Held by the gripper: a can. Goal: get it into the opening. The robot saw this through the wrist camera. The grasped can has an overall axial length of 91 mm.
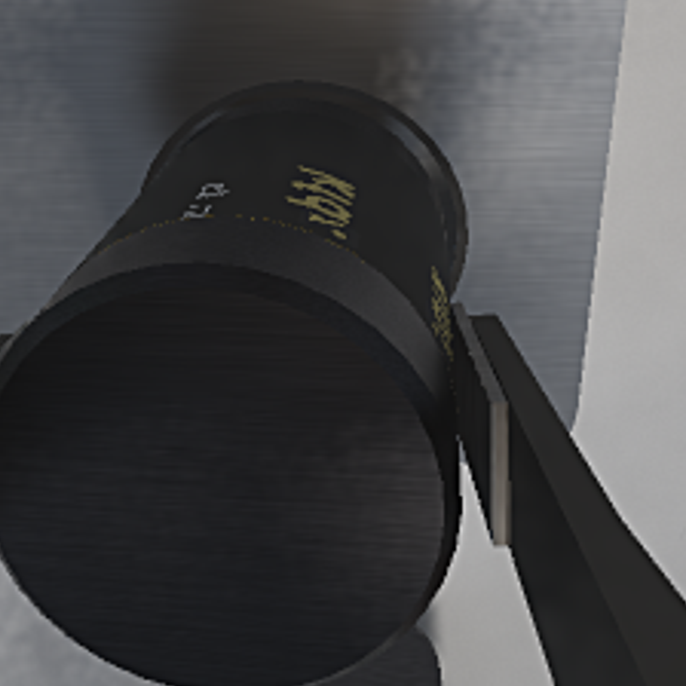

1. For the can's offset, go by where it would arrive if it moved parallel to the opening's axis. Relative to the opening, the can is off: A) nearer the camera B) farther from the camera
A
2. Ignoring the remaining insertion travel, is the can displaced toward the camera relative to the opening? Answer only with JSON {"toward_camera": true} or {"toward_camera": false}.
{"toward_camera": true}
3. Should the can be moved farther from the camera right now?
Yes
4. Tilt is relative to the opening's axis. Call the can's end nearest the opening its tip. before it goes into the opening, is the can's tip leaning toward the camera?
no
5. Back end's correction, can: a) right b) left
a
